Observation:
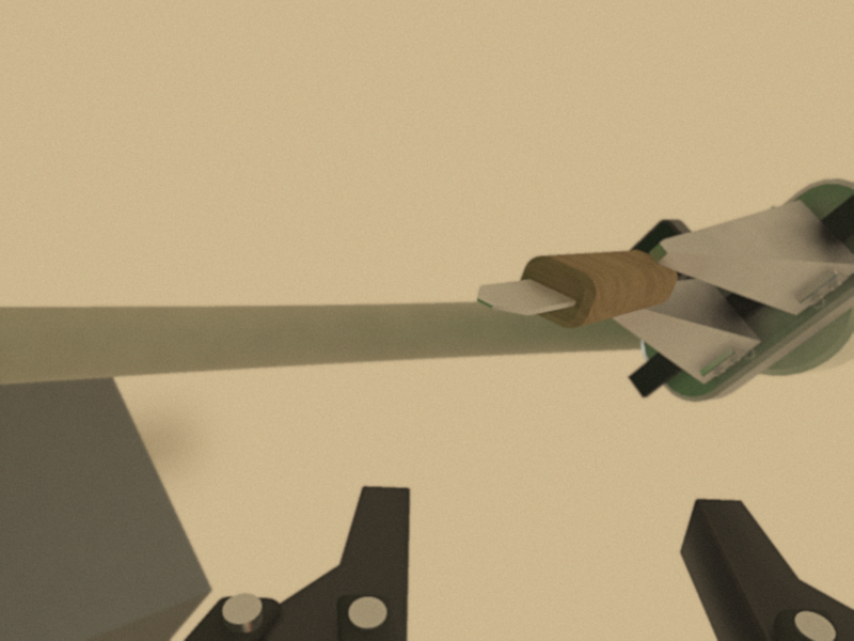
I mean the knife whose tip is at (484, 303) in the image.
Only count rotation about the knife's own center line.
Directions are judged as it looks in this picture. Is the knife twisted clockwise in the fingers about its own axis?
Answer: No
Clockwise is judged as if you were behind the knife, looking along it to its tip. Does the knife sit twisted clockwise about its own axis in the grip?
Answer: Yes
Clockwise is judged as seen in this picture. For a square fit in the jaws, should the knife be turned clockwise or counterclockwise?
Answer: Clockwise
